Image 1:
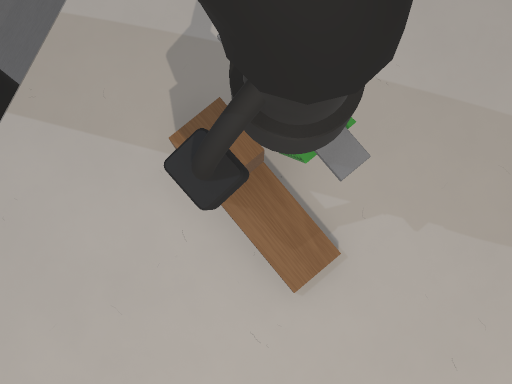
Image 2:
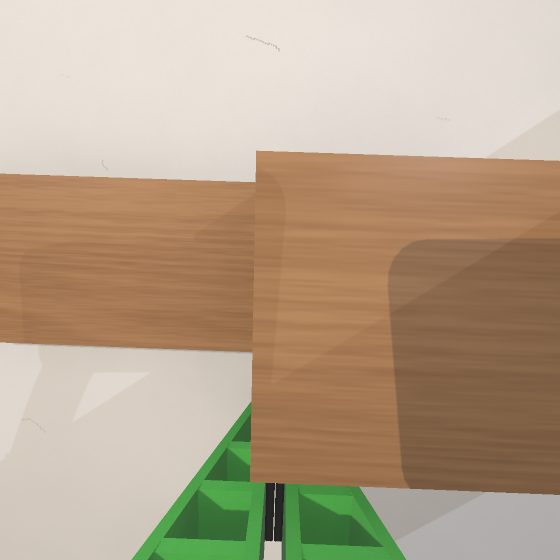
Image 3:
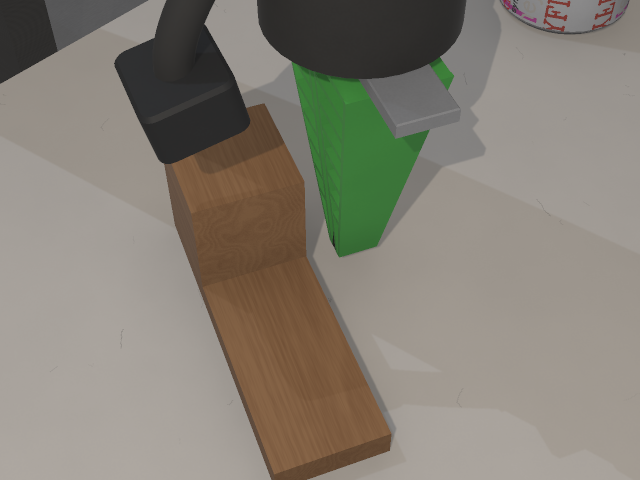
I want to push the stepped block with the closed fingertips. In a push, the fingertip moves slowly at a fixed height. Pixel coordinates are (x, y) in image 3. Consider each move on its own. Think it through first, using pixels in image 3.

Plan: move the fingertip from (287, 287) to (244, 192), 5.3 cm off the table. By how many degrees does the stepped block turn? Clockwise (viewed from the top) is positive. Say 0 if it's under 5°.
Center of mass: (250, 249)
Looking along the push, its line passes 0.1 cm right of the center of mass.
That leaves almost no lever to turn it.
Answer: 0

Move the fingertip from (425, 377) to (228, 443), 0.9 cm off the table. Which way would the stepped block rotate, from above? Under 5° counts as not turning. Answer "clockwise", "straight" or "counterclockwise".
Center of mass: (250, 249)
Looking along the push, its line passes 7.5 cm left of the center of mass.
Pushing on the left turns it clockwise.
Answer: clockwise

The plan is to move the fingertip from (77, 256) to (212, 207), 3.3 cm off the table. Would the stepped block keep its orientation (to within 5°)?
Center of mass: (250, 249)
Looking along the push, its line passes 2.0 cm left of the center of mass.
Pushing on the left turns it clockwise.
Answer: No

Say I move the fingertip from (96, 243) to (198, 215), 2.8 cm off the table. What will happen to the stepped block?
Center of mass: (250, 249)
Looking along the push, its line passes 2.2 cm left of the center of mass.
Pushing on the left turns it clockwise.
Answer: It slides, and turns clockwise by about 10° (seen from above).

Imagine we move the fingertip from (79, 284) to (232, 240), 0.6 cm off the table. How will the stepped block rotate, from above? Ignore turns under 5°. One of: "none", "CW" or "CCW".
Center of mass: (250, 249)
Looking along the push, its line passes 2.2 cm left of the center of mass.
Pushing on the left turns it clockwise.
Answer: CW

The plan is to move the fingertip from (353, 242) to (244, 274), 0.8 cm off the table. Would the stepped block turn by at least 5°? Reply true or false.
Center of mass: (250, 249)
The line of the push goes through the center of mass.
That leaves almost no lever to turn it.
Answer: false
